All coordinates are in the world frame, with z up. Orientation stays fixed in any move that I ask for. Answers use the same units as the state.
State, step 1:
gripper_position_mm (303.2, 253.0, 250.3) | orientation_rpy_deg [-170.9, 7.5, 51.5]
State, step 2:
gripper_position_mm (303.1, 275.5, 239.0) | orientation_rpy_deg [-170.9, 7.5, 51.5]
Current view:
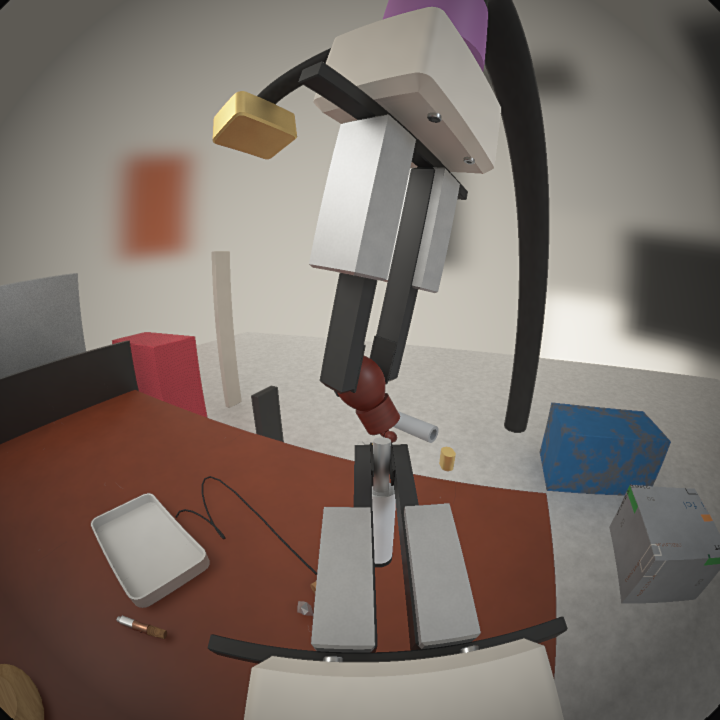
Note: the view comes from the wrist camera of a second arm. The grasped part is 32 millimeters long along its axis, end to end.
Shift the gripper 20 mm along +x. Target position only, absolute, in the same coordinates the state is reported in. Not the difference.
(323.1, 275.5, 239.0)
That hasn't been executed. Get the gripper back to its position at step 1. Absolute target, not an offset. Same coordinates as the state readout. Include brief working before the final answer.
Now at (303.1, 275.5, 239.0)
Move by (0.1, -22.5, 11.3)
x: 303.1 + 0.1 = 303.2
y: 275.5 - 22.5 = 253.0
z: 239.0 + 11.3 = 250.3
So: (303.2, 253.0, 250.3)
